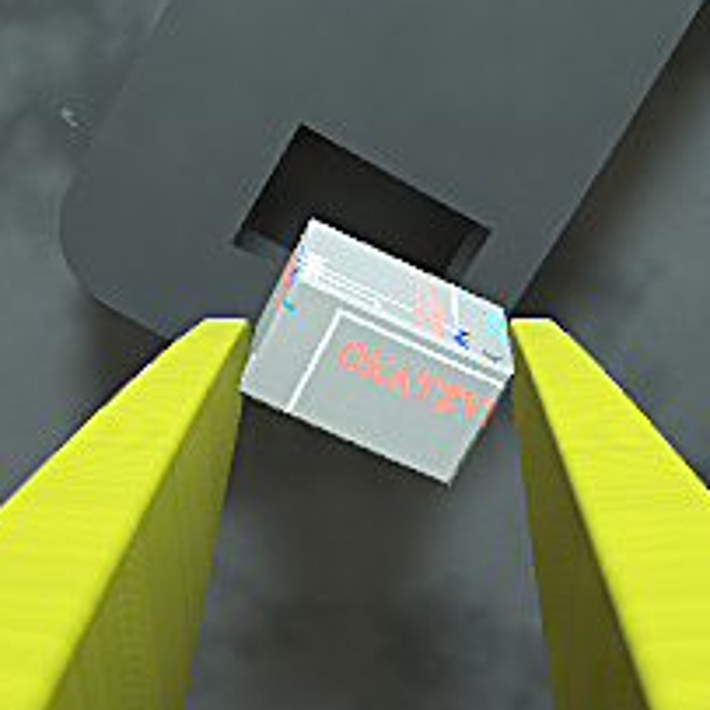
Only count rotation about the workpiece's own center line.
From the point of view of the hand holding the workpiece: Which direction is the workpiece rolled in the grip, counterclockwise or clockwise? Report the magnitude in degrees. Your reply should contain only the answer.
Clockwise, 27°

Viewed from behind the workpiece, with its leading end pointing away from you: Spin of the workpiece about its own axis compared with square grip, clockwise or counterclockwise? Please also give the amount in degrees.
Clockwise, 27°

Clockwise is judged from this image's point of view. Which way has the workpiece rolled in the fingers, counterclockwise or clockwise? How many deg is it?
Clockwise, 27°
